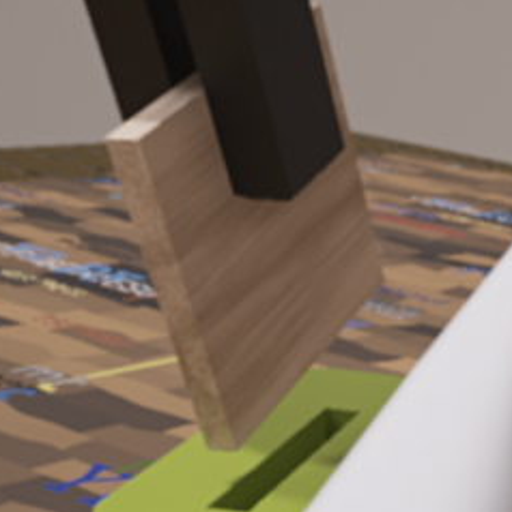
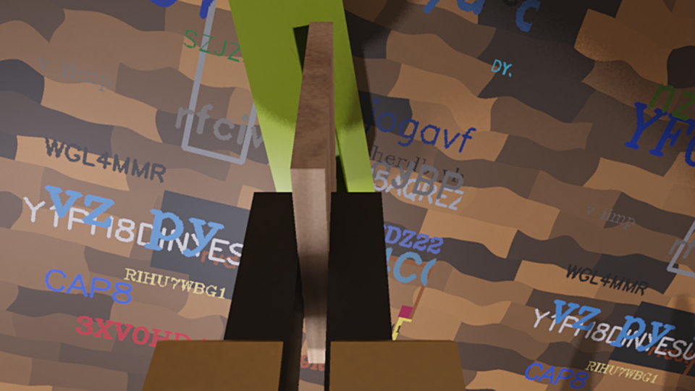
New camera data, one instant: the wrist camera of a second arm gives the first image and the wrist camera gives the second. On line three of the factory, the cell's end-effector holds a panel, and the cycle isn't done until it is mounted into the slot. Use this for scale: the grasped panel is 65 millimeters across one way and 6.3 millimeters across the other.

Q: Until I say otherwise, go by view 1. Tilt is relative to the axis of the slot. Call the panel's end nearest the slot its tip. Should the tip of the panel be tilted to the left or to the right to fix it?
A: The tip should be tilted to the left.
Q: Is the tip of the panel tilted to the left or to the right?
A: The tip is tilted to the right.
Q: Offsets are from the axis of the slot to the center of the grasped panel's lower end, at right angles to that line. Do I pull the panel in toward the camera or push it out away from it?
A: Pull it in toward the camera, 5 mm.
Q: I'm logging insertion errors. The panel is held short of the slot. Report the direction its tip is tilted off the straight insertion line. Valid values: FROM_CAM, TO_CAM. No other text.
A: FROM_CAM
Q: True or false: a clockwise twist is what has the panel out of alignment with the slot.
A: True
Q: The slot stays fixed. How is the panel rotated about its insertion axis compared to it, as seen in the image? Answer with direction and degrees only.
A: clockwise 9 degrees
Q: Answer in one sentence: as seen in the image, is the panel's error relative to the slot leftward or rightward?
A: Its error is rightward.
